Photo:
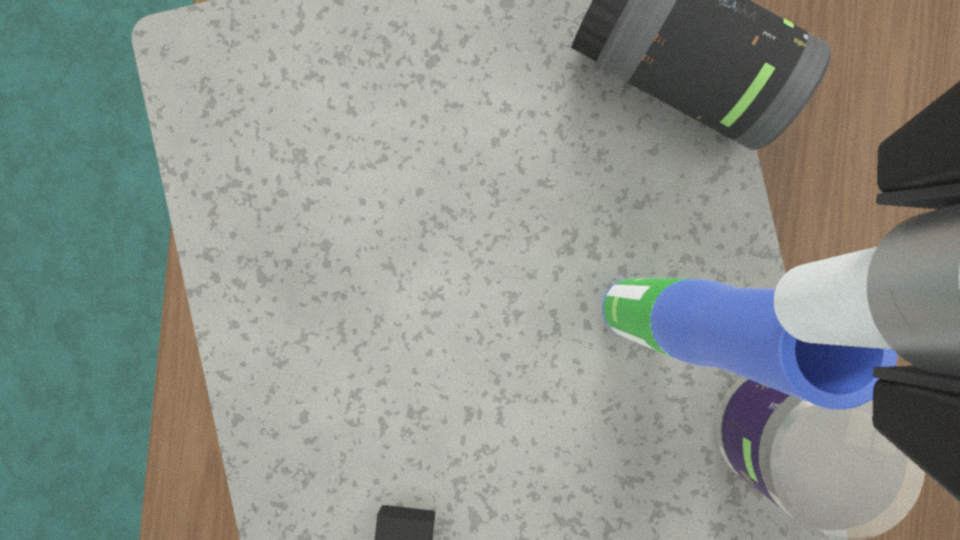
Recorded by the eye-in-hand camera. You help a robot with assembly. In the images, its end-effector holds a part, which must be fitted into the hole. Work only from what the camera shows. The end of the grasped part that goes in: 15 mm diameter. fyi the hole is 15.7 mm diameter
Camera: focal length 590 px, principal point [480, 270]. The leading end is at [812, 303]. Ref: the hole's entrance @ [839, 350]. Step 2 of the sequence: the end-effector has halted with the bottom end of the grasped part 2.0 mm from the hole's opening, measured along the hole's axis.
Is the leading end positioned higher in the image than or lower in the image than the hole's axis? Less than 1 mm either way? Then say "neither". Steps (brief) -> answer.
Leading end at [812, 303], hole at [839, 350]
Gap along the axis ≈ 2.0 mm
Pushed straight in, it lands at [806, 302]
Its miss has a component of 42.7 px toward the top of the picture
Scale that way ≈ 5.6 px/mm
Offset = 42.7 / 5.6 = 7.6 mm
=> Higher
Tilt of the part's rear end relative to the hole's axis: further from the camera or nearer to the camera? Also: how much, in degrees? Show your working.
Leading end at [812, 303]
20 mm back along its center line: [896, 296]
If it were straight, that would be at [889, 309]
The difference has a component of 5.8 px further from the camera
At about 7.14 px/mm, that's 5.8 / 7.14 = 0.8 mm
Its rear end leans asin(0.8 / 20) = 2° that way, so its leading end points nearer to the camera
=> Further, 2°
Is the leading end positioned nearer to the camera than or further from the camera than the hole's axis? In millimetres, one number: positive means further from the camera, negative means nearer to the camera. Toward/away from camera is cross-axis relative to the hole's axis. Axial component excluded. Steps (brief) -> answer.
Leading end at [812, 303], hole at [839, 350]
Gap along the axis ≈ 2.0 mm
Pushed straight in, it lands at [806, 302]
Its miss has a component of 38.7 px nearer to the camera
Scale that way ≈ 5.66 px/mm
Offset = 38.7 / 5.66 = 6.8 mm
=> -6.8
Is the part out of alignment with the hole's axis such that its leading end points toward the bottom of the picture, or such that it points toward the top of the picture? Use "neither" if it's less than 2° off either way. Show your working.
Leading end at [812, 303]
20 mm back along its center line: [896, 296]
If it were straight, that would be at [889, 309]
The difference has a component of 13.4 px toward the top of the picture
At about 7.05 px/mm, that's 13.4 / 7.05 = 1.9 mm
Its rear end leans asin(1.9 / 20) = 5° that way, so its leading end points toward the bottom of the picture
=> Down
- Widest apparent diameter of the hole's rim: 89 px
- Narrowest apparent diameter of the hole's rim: 87 px
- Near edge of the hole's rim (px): [795, 344]
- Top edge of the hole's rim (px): [845, 307]
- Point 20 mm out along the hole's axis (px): [921, 367]
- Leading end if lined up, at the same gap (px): [845, 352]
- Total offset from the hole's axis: 10.3 mm
